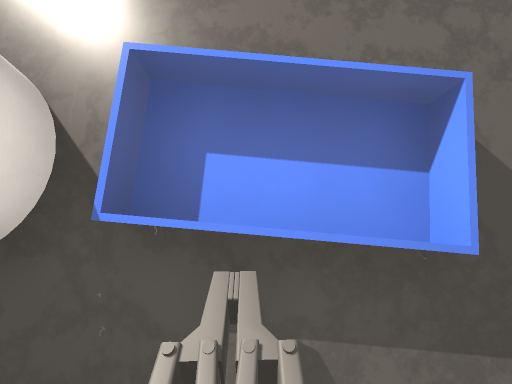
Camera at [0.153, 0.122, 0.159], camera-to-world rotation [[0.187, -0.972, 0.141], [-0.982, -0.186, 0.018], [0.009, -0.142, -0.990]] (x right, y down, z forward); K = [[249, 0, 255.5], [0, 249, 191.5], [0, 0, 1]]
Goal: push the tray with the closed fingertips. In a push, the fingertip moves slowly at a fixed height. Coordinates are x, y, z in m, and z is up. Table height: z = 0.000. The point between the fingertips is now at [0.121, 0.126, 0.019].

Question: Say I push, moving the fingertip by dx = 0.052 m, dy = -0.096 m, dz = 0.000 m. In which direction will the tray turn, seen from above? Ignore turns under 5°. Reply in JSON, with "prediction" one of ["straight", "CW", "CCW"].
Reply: {"prediction": "CCW"}
